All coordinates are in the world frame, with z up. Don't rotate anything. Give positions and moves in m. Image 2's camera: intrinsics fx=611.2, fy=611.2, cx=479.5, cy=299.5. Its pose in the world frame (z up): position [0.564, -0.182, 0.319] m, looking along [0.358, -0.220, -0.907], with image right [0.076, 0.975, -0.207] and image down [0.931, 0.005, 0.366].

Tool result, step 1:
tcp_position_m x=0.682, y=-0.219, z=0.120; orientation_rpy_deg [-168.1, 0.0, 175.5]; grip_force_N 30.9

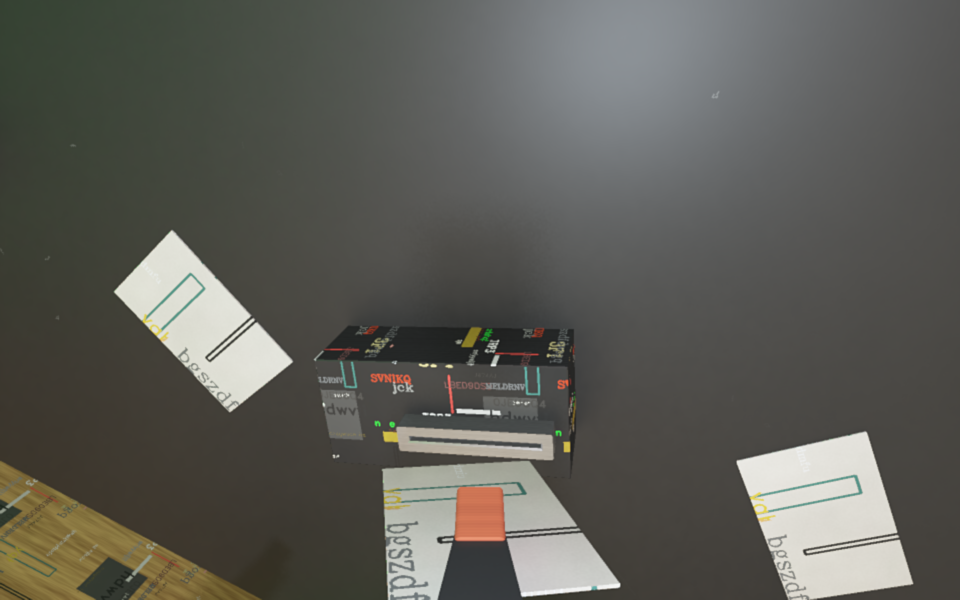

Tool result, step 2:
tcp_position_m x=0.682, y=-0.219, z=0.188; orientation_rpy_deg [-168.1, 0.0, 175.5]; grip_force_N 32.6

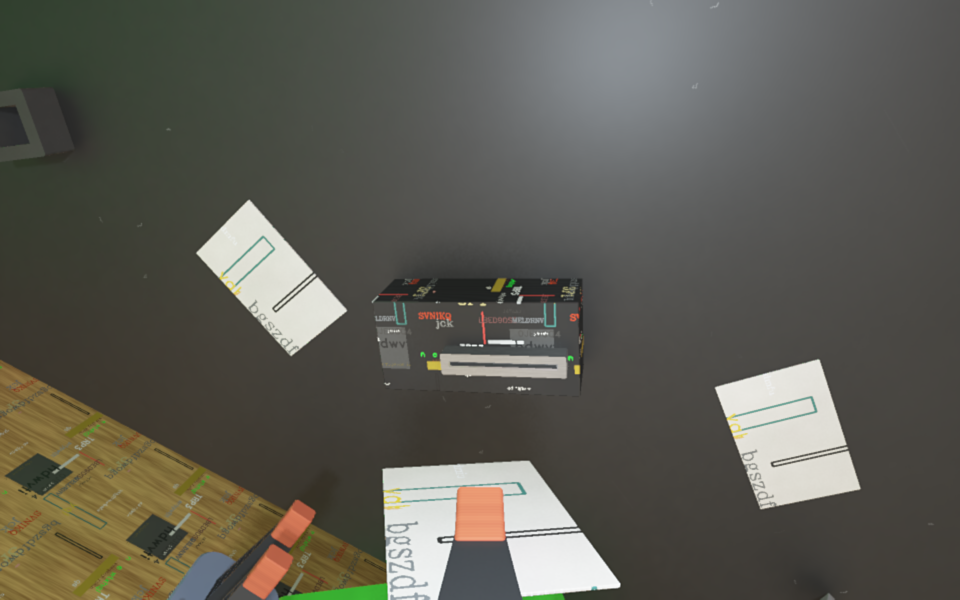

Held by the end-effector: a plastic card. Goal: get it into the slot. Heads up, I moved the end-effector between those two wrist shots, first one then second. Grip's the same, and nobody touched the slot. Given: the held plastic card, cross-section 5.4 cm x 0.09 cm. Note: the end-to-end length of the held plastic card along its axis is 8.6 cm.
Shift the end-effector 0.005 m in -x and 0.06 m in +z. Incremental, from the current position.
x=-0.005, y=0.000, z=0.060

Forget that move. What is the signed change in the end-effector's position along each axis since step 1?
x=0.000, y=0.000, z=0.068
